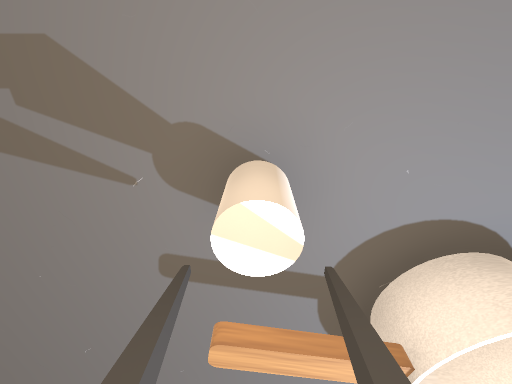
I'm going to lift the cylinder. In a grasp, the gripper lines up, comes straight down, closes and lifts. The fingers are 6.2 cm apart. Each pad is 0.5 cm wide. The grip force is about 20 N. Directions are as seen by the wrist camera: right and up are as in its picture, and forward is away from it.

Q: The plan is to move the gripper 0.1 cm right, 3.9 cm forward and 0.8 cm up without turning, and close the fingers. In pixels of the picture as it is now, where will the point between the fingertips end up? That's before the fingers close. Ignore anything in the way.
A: (258, 235)

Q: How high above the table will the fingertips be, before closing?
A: 1.6 cm

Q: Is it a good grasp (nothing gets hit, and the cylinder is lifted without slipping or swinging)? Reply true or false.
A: false

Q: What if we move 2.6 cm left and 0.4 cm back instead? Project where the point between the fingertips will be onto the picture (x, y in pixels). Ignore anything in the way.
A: (199, 272)

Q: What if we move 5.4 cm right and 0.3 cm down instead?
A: (375, 275)

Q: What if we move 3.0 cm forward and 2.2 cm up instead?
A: (257, 215)

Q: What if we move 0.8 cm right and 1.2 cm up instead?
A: (273, 244)

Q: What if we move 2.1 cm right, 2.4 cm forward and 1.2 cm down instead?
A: (294, 275)

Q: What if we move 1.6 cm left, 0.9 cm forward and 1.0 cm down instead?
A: (224, 282)

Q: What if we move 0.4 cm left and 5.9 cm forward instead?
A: (251, 241)
